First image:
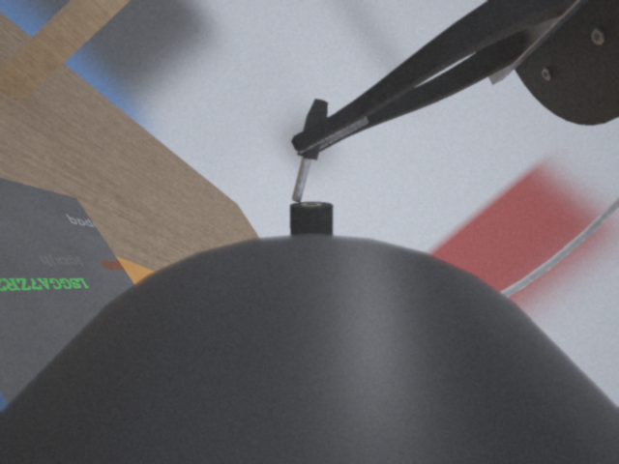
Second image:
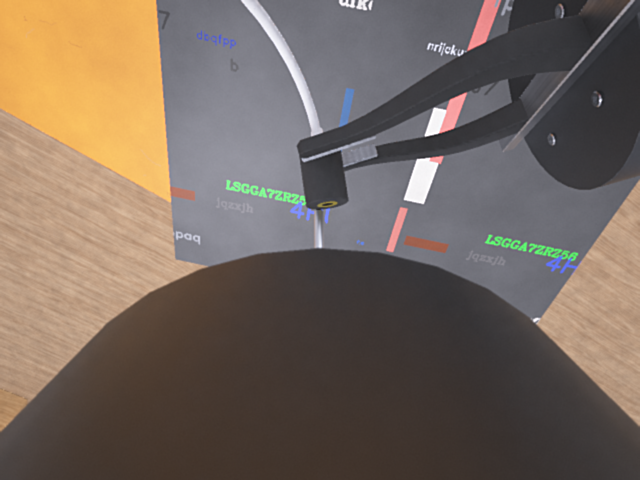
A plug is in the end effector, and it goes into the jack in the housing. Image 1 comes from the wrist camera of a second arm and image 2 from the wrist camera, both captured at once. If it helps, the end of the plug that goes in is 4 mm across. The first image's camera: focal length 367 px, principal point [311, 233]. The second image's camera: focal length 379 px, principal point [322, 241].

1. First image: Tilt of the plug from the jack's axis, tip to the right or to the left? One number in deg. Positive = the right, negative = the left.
-15

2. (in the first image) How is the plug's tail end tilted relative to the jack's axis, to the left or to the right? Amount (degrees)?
right, 15°

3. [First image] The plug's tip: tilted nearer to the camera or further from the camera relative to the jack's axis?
nearer

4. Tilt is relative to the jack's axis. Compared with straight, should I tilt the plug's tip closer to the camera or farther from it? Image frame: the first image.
Farther from the camera.

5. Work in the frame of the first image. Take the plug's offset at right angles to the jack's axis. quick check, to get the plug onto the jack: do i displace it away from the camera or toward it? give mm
toward the camera, 4.8 mm
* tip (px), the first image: [295, 201]
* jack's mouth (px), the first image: [311, 204]
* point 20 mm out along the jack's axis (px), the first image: [311, 152]
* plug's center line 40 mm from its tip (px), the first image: [321, 101]
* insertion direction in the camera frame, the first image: [0.01, 0.97, 0.22]
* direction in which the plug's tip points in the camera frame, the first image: [-0.25, 0.96, 0.14]
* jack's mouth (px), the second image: [327, 204]
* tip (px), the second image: [318, 210]
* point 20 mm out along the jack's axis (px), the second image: [334, 253]
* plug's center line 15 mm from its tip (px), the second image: [319, 244]
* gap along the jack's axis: 0.5 mm
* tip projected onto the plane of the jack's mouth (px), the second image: [318, 209]
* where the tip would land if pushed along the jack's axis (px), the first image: [295, 202]
